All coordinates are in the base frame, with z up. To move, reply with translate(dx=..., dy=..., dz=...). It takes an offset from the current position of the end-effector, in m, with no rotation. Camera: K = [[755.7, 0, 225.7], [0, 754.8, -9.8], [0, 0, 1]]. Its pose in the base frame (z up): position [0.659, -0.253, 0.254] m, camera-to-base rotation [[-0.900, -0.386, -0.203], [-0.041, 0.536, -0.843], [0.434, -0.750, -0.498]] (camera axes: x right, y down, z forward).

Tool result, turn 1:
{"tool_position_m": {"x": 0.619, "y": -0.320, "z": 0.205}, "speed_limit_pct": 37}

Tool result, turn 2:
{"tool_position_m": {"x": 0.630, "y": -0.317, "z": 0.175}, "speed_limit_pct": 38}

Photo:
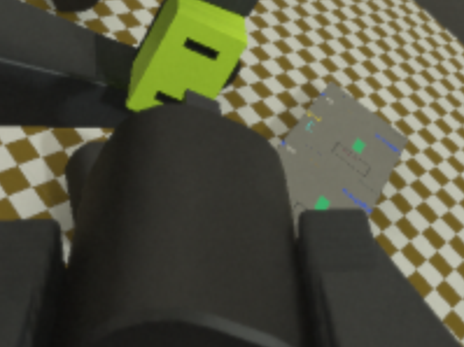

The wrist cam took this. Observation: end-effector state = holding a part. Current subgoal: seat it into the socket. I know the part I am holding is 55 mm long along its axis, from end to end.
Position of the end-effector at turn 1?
{"x": 0.619, "y": -0.320, "z": 0.205}
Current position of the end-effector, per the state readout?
{"x": 0.630, "y": -0.317, "z": 0.175}
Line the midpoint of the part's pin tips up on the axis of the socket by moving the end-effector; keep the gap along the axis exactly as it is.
translate(dx=0.000, dy=0.000, dz=0.000)
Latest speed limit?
38%
